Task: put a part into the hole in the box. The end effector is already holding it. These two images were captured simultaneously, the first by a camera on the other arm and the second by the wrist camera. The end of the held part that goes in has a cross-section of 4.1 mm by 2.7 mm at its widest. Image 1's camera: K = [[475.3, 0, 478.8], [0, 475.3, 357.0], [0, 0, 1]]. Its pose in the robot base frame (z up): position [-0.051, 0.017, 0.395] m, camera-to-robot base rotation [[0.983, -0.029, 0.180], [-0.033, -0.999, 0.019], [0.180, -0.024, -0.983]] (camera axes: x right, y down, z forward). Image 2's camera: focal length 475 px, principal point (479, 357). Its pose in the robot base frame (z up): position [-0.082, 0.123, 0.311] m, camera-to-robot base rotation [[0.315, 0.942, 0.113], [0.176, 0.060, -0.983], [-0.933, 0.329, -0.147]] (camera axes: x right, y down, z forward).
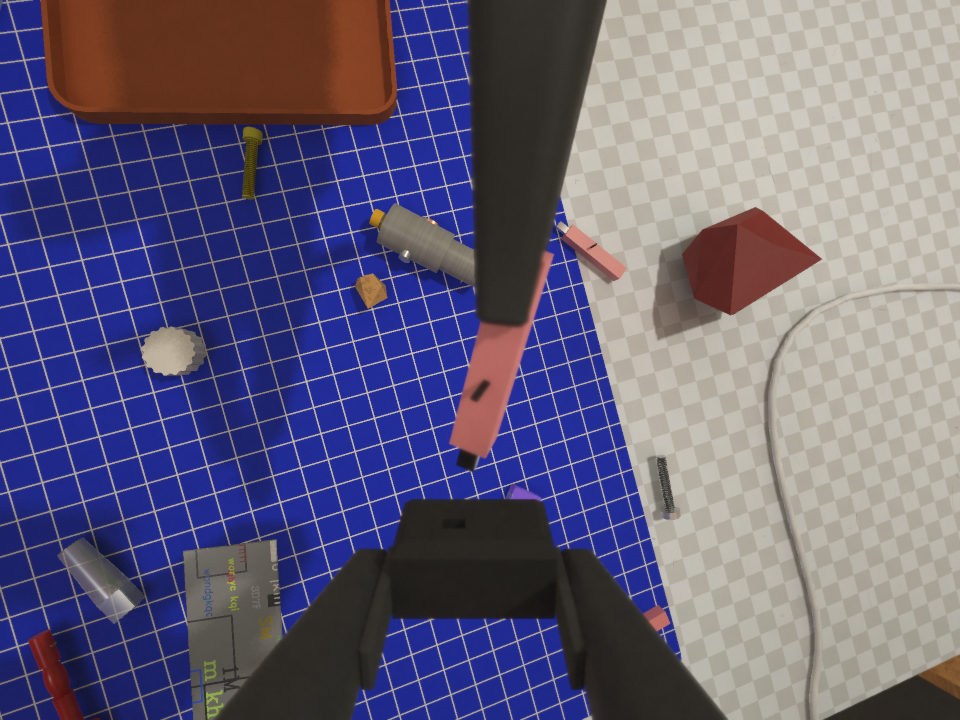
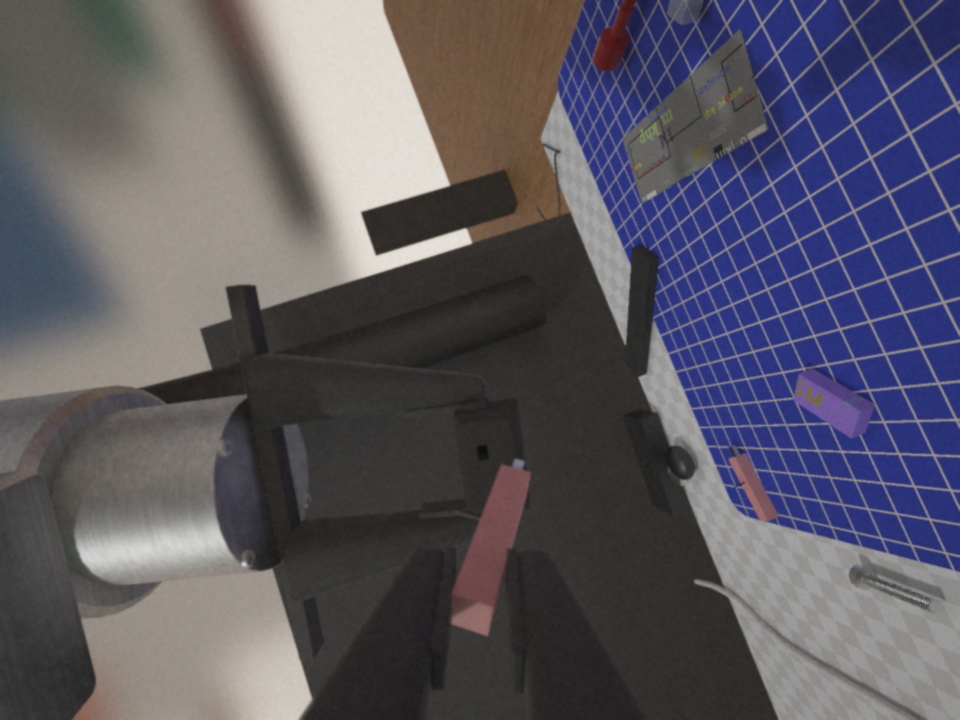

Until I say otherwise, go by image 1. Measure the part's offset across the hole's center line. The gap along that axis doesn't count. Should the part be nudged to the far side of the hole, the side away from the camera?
No

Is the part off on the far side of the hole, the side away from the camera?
Yes

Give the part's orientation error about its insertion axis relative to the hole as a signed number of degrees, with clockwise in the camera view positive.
17.3°

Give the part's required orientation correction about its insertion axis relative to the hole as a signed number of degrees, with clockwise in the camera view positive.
-17.3°

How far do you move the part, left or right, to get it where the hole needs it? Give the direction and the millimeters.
2.8 mm left

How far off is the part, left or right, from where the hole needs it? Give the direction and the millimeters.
2.8 mm right

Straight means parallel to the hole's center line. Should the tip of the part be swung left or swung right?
It should be swung right.

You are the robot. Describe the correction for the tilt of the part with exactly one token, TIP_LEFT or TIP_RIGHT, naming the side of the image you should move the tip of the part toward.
TIP_RIGHT

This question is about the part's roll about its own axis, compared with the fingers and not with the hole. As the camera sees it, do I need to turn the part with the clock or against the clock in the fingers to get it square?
against

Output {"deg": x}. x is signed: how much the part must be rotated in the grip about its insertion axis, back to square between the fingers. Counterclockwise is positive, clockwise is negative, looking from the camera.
{"deg": 6.4}

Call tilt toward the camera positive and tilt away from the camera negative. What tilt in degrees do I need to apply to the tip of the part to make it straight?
+12.9°

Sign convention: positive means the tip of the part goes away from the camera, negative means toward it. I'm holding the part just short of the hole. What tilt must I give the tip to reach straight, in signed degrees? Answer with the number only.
-12.9
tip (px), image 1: (466, 465)
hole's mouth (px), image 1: (453, 523)
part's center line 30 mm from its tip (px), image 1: (500, 345)
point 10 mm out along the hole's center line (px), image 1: (453, 479)
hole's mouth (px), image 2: (482, 452)
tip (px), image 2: (518, 465)
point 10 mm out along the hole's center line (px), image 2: (479, 464)
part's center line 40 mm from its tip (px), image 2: (481, 578)
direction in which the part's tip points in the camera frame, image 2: [0.26, -0.38, 0.89]
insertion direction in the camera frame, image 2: [0.09, -0.13, 0.99]
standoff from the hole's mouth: 7.4 mm
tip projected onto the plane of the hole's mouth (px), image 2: (518, 456)
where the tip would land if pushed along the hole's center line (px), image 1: (466, 495)
